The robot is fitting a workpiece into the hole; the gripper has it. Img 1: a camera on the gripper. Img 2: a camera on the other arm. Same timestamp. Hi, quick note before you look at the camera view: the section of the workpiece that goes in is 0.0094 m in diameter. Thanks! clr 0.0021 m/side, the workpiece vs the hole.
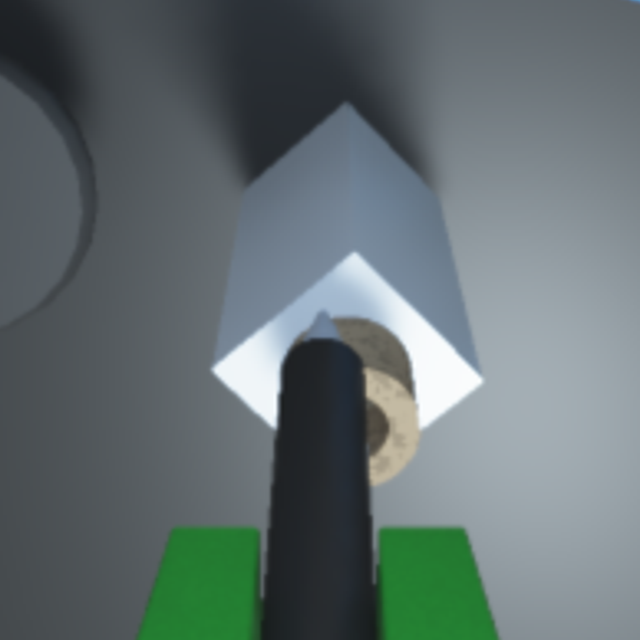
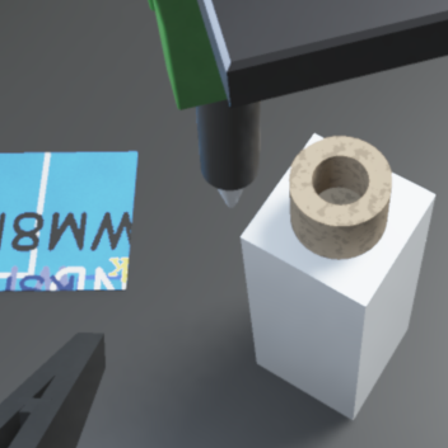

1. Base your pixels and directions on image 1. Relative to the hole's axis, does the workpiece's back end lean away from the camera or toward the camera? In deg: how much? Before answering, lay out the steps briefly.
If it were straight, the workpiece would be seen about 28° from end-on
It's seen about 31° from end-on
Its back end leans 31 - 28 = 3° away from the camera, so its tip points toward the camera
Answer: Away, 3°

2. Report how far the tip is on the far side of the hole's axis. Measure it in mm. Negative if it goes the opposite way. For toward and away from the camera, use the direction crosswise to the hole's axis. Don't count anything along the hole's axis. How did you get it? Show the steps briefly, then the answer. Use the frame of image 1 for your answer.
Image 1: tip at [323, 315], hole at [349, 429]
Image 2: tip at [231, 204], hole at [340, 180]
Let g be the gap along the axis, d the offset away from image 1's camera, and s the offset to the right in image 1
s ≈ -4.0 mm
In image 1 it looks -17.3 mm out along the axis: 0.54 g + 0.84 d + 0.01 s = -17.3
In image 2 it looks -23.8 mm across the axis (right is positive): 0.94 d - 0.35 s = -23.8
Solving: g = 9.7 mm, d = -26.8 mm
Answer: -26.8

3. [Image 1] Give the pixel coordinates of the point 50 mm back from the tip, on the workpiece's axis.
[320, 536]

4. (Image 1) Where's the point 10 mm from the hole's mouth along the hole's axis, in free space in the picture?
[350, 463]

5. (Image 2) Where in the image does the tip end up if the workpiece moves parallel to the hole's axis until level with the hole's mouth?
[234, 224]

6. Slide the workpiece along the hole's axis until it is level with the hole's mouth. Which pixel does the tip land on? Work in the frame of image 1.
[323, 287]

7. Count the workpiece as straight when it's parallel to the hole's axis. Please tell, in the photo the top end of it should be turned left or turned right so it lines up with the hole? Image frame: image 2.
left

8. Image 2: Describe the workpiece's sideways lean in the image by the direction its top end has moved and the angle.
Right, 3°

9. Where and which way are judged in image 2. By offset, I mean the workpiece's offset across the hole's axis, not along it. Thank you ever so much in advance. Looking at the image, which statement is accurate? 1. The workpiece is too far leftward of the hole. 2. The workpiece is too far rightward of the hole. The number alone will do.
1
